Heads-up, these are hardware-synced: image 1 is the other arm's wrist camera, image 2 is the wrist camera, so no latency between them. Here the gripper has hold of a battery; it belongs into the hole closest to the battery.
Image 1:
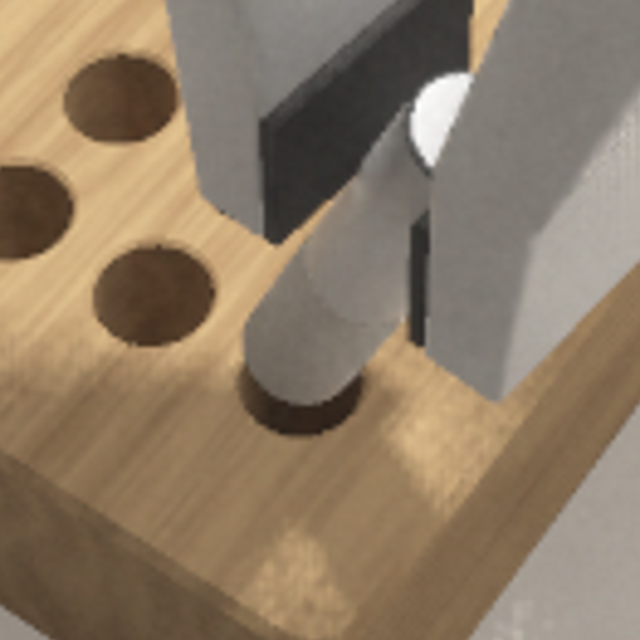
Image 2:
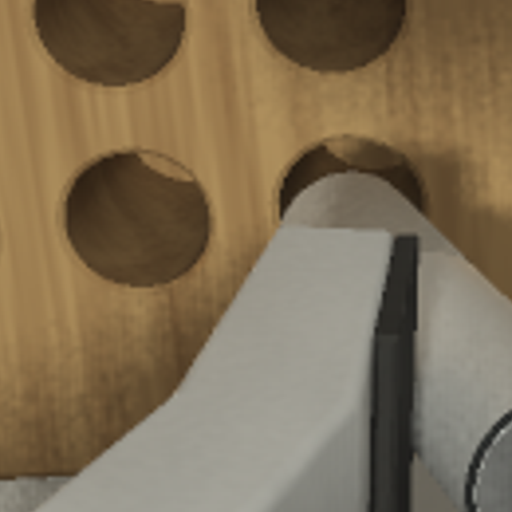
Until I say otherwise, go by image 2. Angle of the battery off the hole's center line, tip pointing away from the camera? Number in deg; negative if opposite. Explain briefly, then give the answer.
Tip at (344, 237)
30 mm back along its center line: (475, 387)
If it were straight, that would be at (300, 427)
The difference has a component of 61.0 px toward the camera
At about 14.85 px/mm, that's 61.0 / 14.85 = 4.1 mm
Its rear end leans asin(4.1 / 30) = 8° that way, so its tip points away from the camera
Answer: 8
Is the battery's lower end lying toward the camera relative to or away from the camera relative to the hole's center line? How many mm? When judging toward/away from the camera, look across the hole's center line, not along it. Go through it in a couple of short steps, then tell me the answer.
Image 2: tip at (344, 237), hole at (350, 209)
Image 1: tip at (298, 349), hole at (300, 379)
Let g be the gap along the axis, d the offset away from image 2's camera, and s the offset to the right in image 2
s ≈ 0.1 mm
In image 2 it looks 2.1 mm out along the axis: 0.38 g + 0.93 d = 2.1
In image 1 it looks 2.6 mm out along the axis: 0.53 g - 0.49 d - 0.69 s = 2.6
Solving: g = 5.2 mm, d = 0.1 mm
Answer: away, 0.1 mm
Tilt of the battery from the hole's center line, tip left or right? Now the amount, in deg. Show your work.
Tip at (344, 237)
30 mm back along its center line: (475, 387)
If it were straight, that would be at (300, 427)
The difference has a component of 161.6 px right
At about 16.45 px/mm, that's 161.6 / 16.45 = 9.8 mm
Its rear end leans asin(9.8 / 30) = 19° that way, so its tip points left
Answer: left, 19°
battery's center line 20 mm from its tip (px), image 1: (369, 260)
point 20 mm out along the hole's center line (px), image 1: (296, 251)
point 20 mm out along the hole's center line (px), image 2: (324, 318)
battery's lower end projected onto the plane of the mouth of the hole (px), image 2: (350, 212)
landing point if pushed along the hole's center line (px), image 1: (298, 381)
